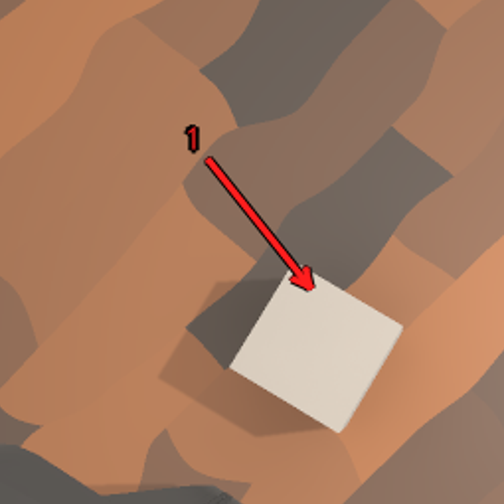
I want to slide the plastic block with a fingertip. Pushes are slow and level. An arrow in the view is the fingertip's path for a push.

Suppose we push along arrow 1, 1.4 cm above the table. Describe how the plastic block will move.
It slides, and turns clockwise by about 20° (seen from above).
